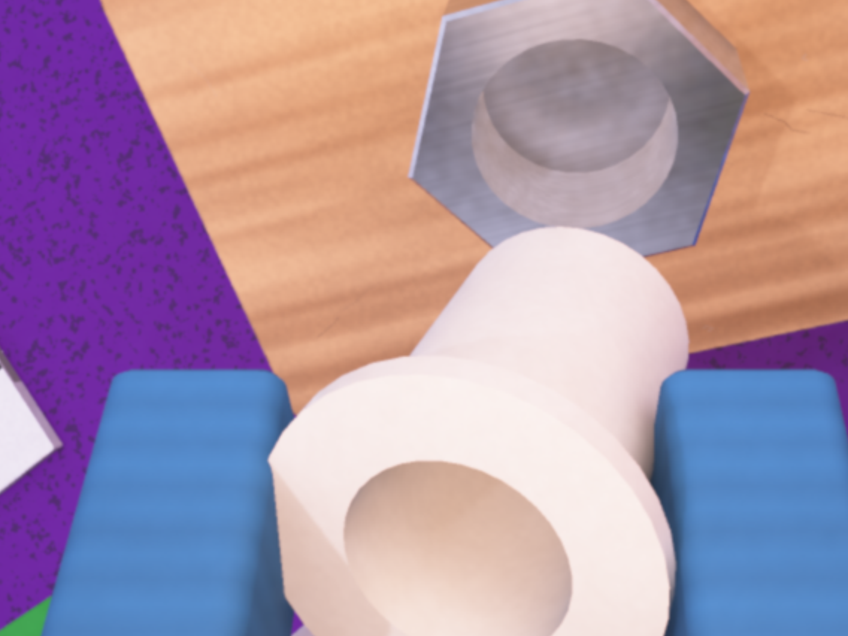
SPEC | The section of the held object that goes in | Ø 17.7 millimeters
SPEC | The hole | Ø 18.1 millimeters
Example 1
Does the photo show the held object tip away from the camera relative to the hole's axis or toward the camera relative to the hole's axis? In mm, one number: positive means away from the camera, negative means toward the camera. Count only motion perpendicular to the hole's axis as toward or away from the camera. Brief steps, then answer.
Tip at [571, 335], hole at [574, 137]
Gap along the axis ≈ 20.2 mm
Pushed straight in, it lands at [575, 212]
Its miss has a component of 74.9 px away from the camera
Scale that way ≈ 10.12 px/mm
Offset = 74.9 / 10.12 = 7.4 mm
So: 7.4

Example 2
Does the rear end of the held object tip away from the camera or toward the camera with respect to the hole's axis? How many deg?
4° toward

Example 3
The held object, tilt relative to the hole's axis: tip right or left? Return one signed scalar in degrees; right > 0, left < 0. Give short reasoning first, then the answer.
Tip at [571, 335]
20 mm back along its center line: [491, 491]
If it were straight, that would be at [565, 517]
The difference has a component of 74.7 px left
At about 16.54 px/mm, that's 74.7 / 16.54 = 4.5 mm
Its rear end leans asin(4.5 / 20) = 13° that way, so its tip points right
So: 13
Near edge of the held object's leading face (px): [577, 228]
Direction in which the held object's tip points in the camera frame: [0.29, -0.38, 0.88]
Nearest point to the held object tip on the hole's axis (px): [569, 249]
